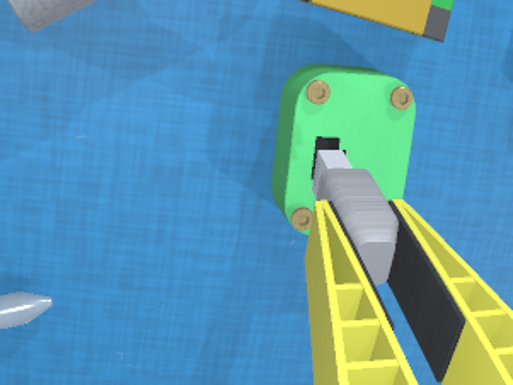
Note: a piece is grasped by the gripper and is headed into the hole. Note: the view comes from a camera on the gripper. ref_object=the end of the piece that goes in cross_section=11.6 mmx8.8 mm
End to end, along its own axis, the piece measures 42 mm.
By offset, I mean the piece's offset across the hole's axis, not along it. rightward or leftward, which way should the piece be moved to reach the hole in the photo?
rightward
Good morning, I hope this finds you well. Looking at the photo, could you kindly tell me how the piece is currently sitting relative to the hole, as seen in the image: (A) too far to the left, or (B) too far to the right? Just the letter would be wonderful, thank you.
A
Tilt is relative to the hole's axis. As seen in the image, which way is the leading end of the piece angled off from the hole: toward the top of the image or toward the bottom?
top
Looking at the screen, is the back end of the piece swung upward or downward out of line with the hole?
downward
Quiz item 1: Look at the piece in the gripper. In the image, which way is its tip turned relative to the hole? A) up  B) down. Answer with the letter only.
A
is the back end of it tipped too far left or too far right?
left
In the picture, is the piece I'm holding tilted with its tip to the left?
No
